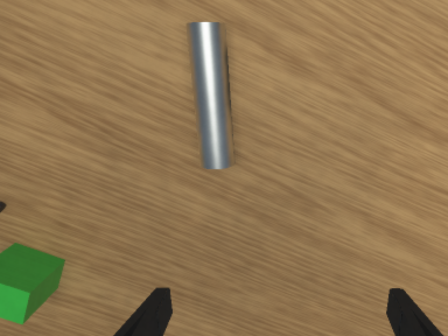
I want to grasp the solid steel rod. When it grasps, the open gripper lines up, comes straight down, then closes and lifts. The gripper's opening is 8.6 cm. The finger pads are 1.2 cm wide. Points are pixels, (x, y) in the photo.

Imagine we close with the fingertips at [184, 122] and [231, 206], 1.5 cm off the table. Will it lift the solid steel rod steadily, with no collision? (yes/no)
no
